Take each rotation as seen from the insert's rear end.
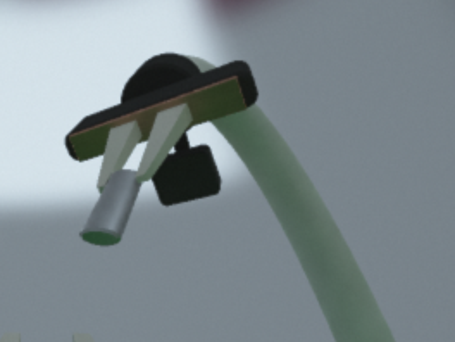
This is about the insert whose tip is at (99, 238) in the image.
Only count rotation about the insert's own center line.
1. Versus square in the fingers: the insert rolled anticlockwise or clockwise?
anticlockwise
